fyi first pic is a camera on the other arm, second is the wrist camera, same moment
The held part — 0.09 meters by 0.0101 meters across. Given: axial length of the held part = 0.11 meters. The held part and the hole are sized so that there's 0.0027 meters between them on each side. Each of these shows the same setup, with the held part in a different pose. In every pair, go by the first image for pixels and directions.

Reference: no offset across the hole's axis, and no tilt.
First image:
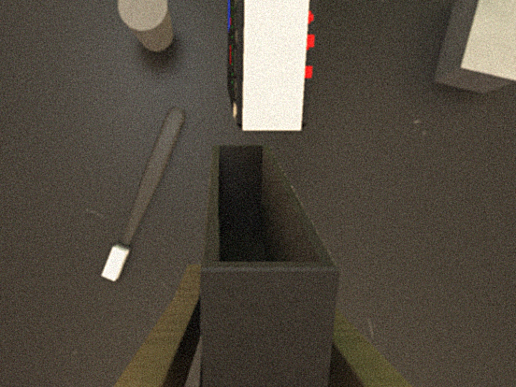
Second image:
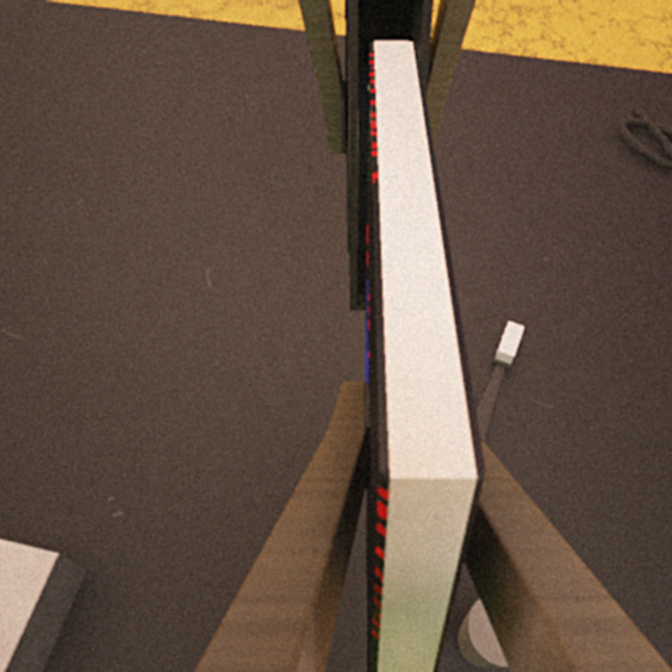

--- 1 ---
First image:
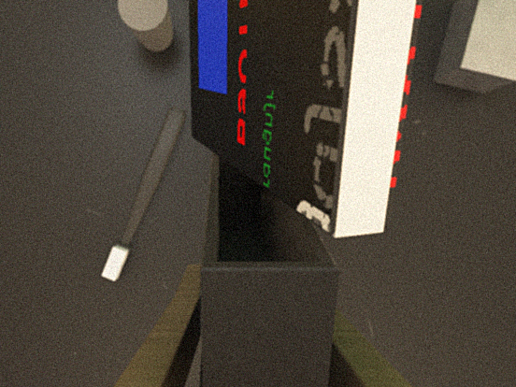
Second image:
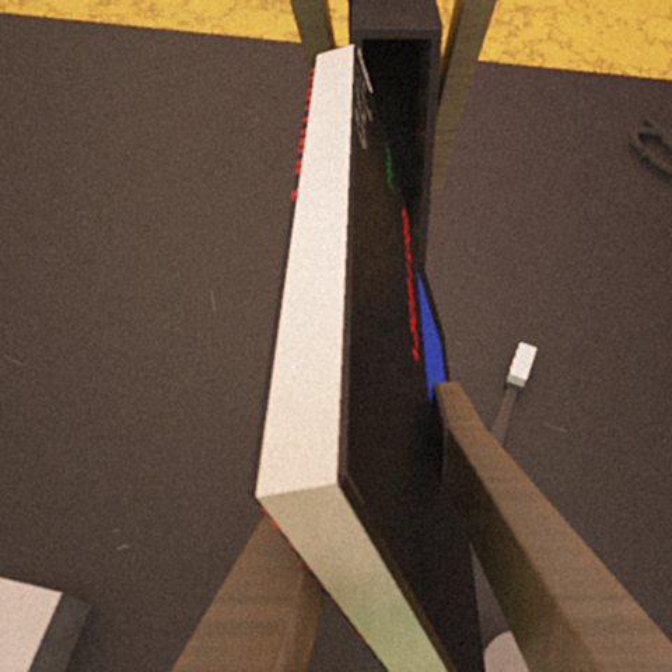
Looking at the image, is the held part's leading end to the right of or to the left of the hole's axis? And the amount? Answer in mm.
Right, 1.0 mm

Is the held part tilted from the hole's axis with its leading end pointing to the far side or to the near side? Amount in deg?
0°

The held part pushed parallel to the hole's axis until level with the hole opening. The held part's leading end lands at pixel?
(253, 183)

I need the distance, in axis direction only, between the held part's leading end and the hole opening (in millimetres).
4.0 mm
